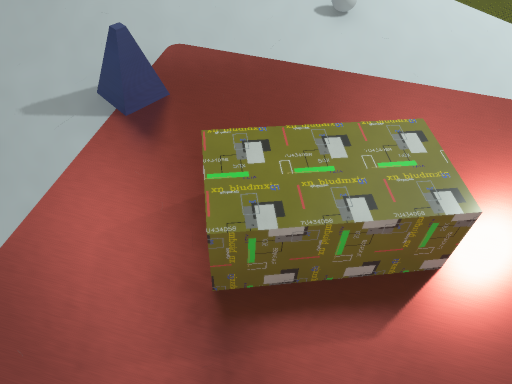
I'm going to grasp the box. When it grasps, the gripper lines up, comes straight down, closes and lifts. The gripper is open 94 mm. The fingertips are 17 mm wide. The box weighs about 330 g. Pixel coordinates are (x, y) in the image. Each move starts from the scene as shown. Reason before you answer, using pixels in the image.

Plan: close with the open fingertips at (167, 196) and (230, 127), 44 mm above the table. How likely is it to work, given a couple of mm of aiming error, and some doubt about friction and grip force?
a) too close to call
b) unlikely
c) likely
Way in: clear.
The fingers overlap it by 29 mm from their tips.
They meet a corner or a slope.
That's too steep for friction to hold.
Answer: b

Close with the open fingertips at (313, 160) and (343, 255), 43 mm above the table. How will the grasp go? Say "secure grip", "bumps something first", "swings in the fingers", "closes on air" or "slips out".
Way in: a finger hits the box at (308, 133).
Answer: bumps something first
